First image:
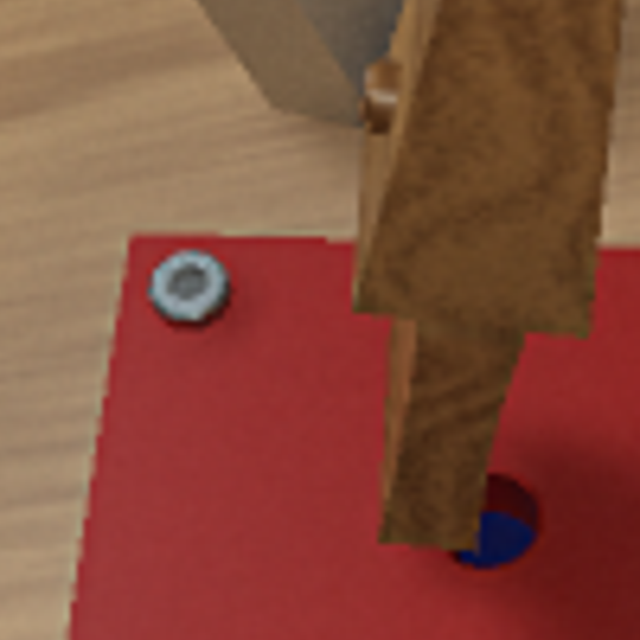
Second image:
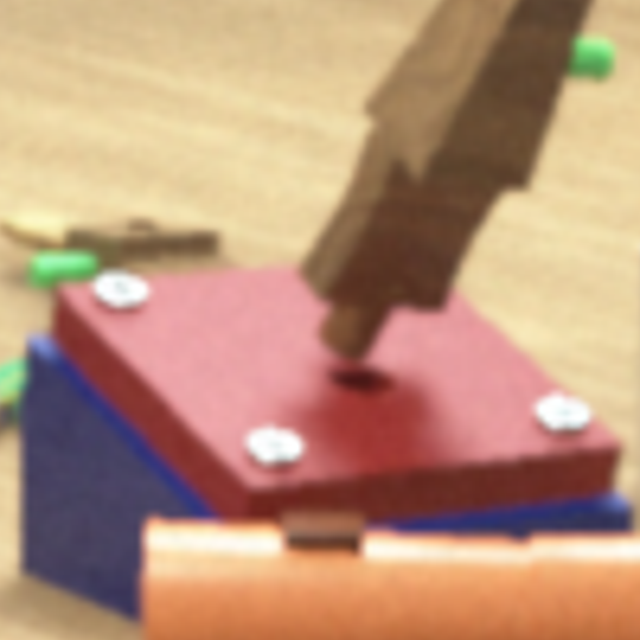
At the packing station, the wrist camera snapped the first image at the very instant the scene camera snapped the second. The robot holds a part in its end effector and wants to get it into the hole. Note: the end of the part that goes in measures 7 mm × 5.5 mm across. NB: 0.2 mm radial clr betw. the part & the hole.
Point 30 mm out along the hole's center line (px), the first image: (461, 292)

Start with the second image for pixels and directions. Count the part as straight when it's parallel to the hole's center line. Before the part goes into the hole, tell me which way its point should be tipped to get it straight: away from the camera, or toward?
Toward

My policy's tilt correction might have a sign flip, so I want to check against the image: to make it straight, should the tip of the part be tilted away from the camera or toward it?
The tip should be tilted toward the camera.
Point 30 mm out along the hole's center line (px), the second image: (404, 143)
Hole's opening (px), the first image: (486, 516)
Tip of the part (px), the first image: (417, 507)
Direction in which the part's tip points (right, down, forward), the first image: [-0.19, 0.73, 0.66]

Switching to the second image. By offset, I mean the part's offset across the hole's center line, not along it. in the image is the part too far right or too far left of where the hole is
too far left

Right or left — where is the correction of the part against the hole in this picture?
Right
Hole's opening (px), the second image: (362, 376)
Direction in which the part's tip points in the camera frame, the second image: [-0.46, 0.83, 0.32]
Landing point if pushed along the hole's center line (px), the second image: (340, 358)

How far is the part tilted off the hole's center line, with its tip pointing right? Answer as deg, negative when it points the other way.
-16

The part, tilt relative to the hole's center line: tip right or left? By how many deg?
Left, 16 degrees
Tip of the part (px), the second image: (343, 344)
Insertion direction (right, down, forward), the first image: [-0.01, 0.59, 0.81]
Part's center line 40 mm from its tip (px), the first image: (502, 86)
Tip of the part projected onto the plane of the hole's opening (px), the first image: (419, 519)

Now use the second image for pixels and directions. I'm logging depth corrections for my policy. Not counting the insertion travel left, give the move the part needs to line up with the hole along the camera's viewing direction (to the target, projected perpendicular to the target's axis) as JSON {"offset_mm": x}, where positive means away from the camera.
{"offset_mm": -3.8}

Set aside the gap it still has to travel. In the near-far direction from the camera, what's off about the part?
It's too far from the camera.

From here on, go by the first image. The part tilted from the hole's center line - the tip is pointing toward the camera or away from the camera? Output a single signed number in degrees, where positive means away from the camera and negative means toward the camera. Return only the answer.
-10

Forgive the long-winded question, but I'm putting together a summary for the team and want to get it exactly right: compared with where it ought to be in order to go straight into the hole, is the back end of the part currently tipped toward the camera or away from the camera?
Away
